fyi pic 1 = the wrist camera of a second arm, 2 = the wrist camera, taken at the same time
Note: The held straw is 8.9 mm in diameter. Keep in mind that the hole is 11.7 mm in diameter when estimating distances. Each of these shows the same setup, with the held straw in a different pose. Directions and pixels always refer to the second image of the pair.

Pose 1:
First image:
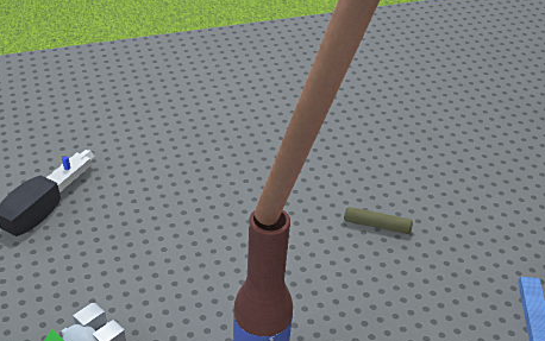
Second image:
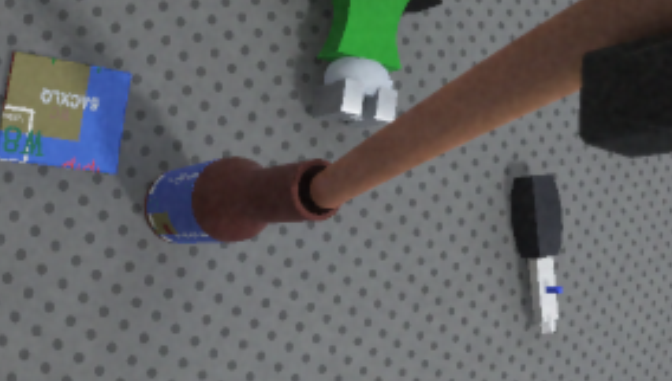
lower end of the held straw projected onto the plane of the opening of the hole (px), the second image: (325, 190)

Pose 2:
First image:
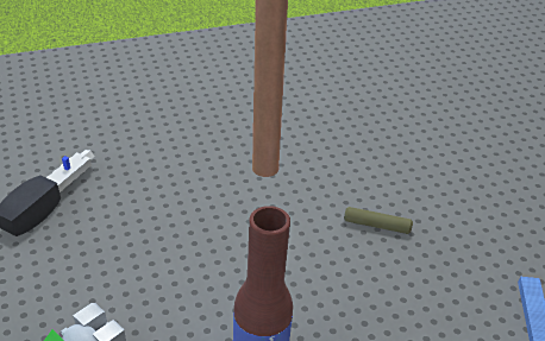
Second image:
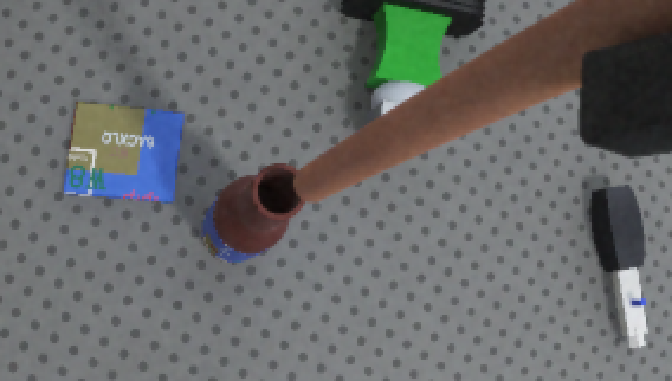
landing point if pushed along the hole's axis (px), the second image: (295, 195)
